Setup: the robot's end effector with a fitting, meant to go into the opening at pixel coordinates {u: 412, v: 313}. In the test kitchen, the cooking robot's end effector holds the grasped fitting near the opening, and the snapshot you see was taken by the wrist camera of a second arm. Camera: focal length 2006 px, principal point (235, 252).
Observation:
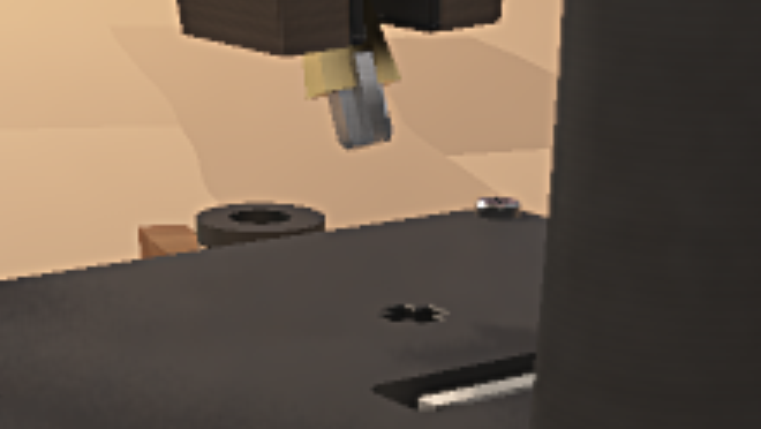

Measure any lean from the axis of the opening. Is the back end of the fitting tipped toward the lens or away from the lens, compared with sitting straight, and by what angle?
Away from the lens, 15°
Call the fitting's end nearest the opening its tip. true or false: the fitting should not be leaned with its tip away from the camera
false
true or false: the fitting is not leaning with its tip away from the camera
true
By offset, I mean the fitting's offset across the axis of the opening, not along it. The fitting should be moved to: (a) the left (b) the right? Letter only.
b
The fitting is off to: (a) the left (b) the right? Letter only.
a
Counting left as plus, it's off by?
4.6 mm
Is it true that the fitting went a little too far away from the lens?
Yes
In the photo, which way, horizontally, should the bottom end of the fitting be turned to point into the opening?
Left
